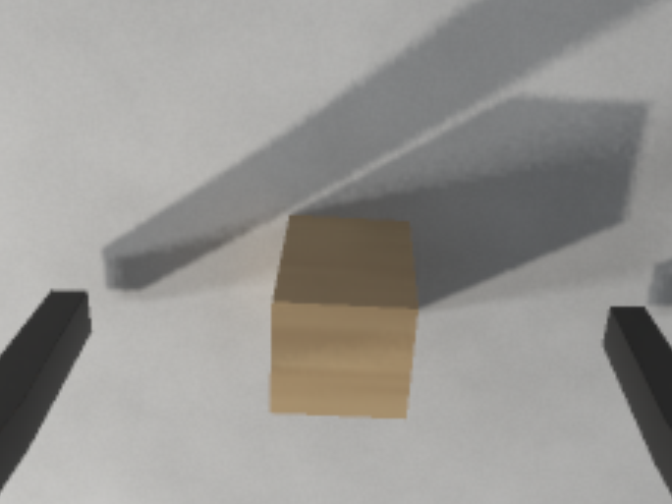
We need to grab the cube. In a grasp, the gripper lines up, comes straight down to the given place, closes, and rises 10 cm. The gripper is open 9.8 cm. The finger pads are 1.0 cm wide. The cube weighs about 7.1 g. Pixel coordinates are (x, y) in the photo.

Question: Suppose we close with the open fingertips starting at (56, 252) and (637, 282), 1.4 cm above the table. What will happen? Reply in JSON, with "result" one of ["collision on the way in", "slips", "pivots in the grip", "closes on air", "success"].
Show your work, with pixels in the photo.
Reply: Way in: clear.
The fingers overlap it by 0.9 cm from their tips.
Width at the pads: 2.2 cm
Once gripped, the pads press on it head-on.
Weight: about 7.1 g
Center of mass: (344, 310), 1.0 cm horizontally from the middle of where it's gripped
The pads can hold that.
Answer: {"result": "success"}
